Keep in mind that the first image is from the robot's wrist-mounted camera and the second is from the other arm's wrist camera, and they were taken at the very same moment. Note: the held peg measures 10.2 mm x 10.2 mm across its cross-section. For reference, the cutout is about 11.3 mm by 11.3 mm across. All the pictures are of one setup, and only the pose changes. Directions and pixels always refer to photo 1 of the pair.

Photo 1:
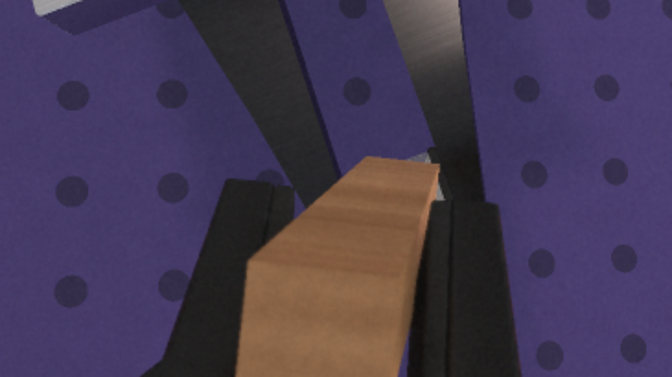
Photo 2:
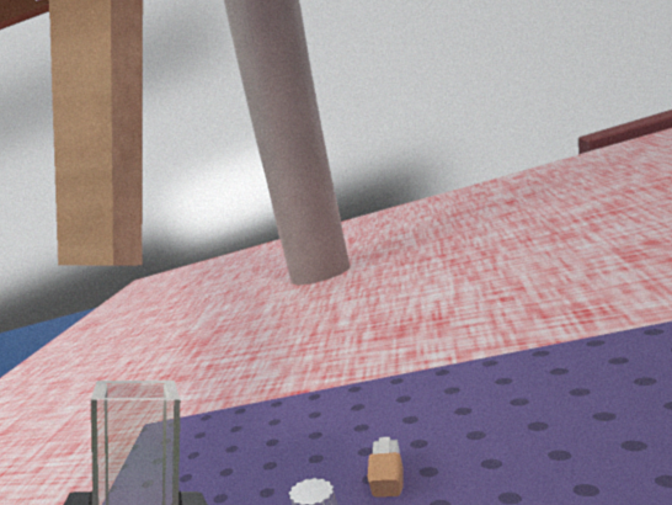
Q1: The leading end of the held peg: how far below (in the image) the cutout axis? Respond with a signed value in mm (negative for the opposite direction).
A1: -9
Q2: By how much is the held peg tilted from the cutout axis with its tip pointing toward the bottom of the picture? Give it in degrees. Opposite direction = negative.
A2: 0
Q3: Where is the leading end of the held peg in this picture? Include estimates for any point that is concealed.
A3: (399, 196)
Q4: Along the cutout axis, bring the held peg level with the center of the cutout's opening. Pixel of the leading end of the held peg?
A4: (409, 178)

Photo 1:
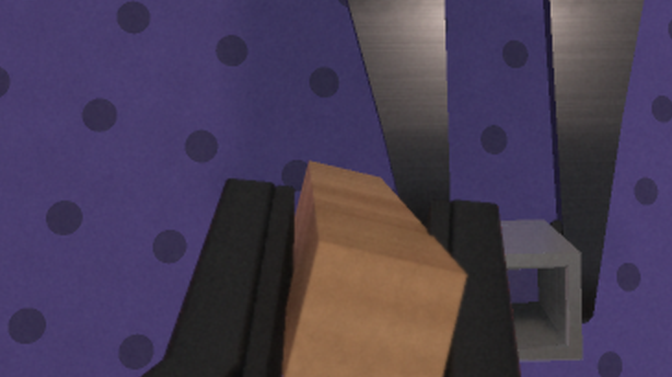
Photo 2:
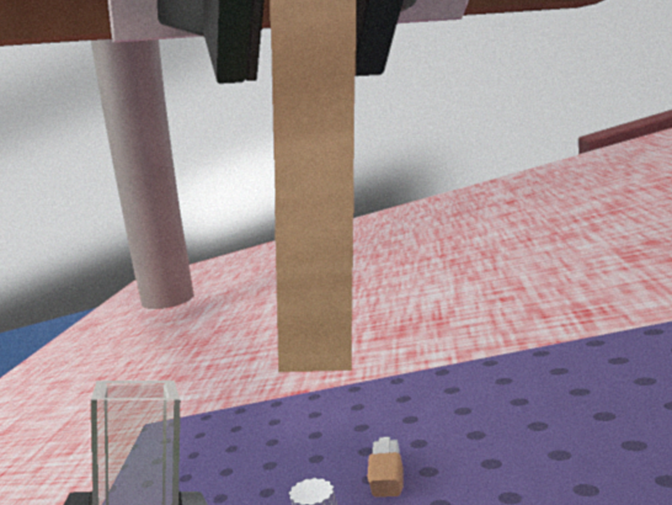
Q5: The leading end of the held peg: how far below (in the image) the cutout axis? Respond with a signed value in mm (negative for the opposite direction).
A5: -16
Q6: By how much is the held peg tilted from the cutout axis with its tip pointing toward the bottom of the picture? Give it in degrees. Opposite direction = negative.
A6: 0
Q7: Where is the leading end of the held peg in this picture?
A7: (336, 204)
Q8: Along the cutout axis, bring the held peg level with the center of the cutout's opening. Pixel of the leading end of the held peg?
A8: (338, 198)

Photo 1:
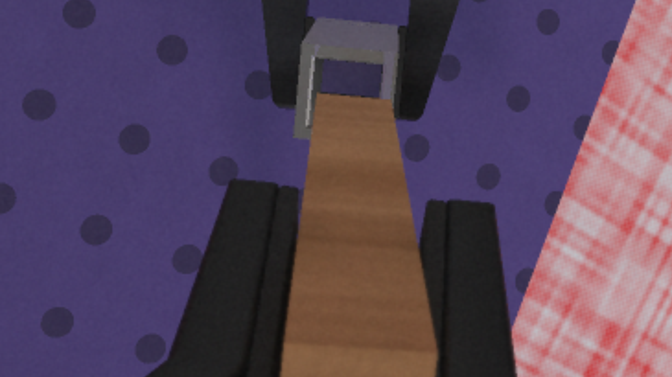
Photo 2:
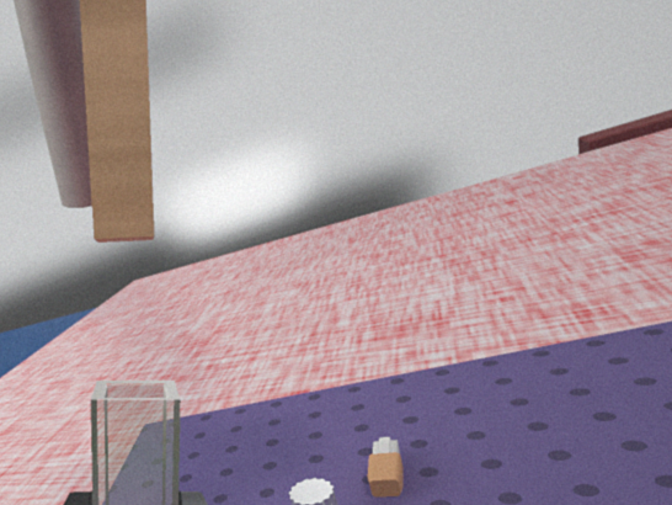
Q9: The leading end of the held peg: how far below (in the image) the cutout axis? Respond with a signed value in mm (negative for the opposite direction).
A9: 0
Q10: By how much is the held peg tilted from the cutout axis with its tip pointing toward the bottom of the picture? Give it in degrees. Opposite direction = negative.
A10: -2
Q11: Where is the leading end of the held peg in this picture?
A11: (350, 132)
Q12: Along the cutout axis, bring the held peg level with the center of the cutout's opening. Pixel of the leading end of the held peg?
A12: (357, 96)

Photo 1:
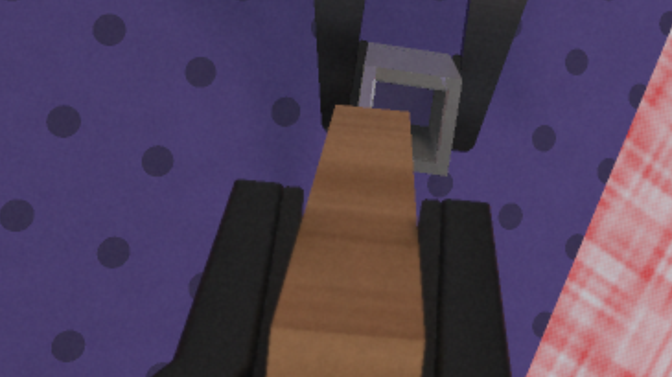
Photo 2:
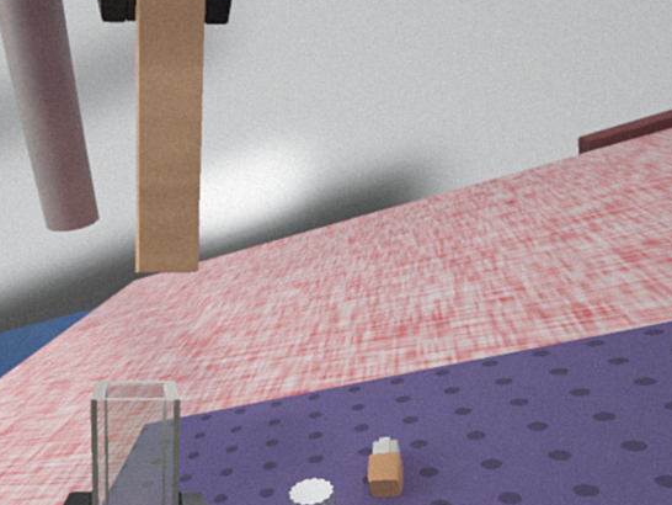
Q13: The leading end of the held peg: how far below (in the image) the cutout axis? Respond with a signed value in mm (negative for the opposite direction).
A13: -1
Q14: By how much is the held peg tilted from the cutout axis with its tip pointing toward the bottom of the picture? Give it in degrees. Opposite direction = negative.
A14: -2
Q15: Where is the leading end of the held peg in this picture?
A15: (369, 144)
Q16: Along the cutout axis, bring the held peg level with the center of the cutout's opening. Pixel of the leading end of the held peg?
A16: (371, 118)

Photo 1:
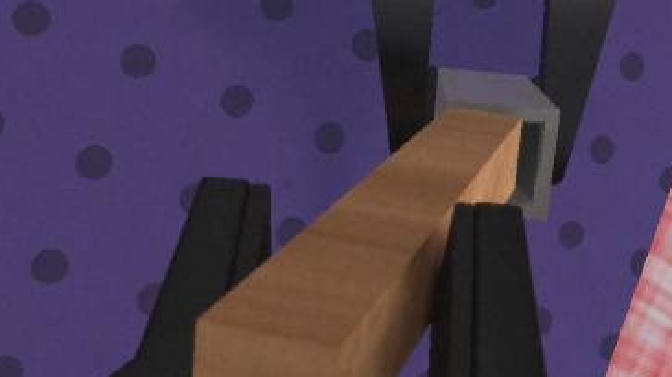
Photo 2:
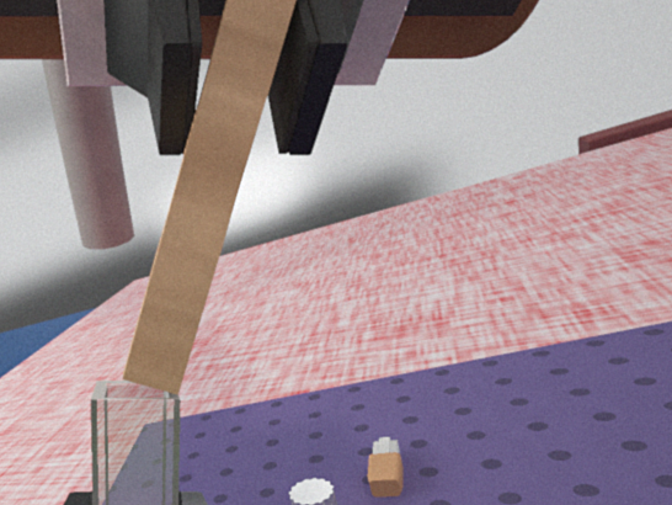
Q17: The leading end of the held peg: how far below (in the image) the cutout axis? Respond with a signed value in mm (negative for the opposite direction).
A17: -2
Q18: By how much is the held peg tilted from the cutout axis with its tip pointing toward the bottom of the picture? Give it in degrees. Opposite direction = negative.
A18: -2
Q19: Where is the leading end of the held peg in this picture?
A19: (481, 147)
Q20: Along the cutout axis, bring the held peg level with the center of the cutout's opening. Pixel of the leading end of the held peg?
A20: (480, 145)
